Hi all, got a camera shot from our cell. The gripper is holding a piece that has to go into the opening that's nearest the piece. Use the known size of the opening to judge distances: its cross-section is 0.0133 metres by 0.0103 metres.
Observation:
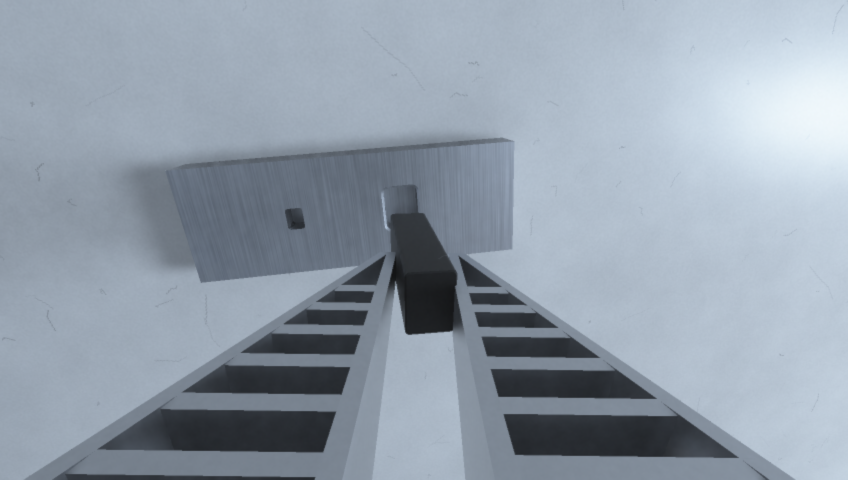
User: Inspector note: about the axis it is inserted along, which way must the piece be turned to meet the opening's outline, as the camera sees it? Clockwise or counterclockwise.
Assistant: counterclockwise

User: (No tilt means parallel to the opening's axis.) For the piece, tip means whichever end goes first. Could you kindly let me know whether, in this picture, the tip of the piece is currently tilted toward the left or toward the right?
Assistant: The tip is tilted toward the left.

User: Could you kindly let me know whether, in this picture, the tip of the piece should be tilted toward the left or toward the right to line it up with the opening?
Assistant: The tip should be tilted toward the right.

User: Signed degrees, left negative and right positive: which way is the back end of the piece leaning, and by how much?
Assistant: +3°
